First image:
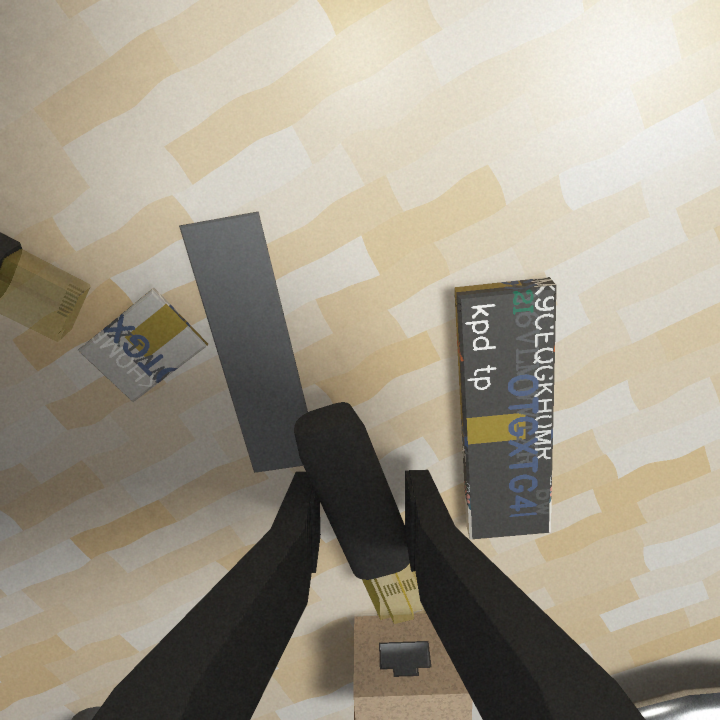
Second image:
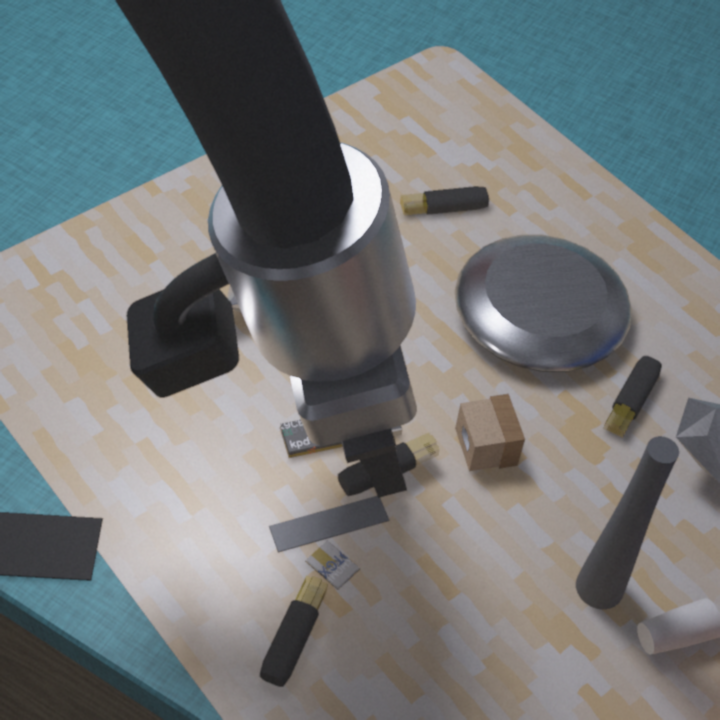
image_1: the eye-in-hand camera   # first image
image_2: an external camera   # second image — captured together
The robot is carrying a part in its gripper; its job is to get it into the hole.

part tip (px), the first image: [403, 604]
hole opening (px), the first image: [404, 654]
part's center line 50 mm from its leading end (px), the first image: [331, 438]
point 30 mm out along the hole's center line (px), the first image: [401, 566]
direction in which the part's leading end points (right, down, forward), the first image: [0.33, 0.86, 0.39]
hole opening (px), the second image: [465, 438]
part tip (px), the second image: [433, 443]
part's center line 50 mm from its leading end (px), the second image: [351, 481]
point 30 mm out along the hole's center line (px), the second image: [411, 447]
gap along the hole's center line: 17.5 mm
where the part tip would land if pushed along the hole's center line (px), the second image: [465, 438]
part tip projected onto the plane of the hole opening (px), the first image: [404, 654]
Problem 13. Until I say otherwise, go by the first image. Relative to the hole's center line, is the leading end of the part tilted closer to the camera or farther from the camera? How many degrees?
closer, 1 degree
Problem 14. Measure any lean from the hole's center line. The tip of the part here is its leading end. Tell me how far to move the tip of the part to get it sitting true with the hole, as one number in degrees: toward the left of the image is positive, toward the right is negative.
16°
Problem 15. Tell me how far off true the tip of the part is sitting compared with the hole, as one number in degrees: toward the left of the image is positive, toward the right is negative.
-16°
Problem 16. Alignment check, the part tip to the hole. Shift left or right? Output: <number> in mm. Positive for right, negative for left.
0.0
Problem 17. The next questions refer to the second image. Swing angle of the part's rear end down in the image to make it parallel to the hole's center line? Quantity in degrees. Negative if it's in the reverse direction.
-14
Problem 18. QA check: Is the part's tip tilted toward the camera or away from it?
The tip is tilted 8° away from the camera.
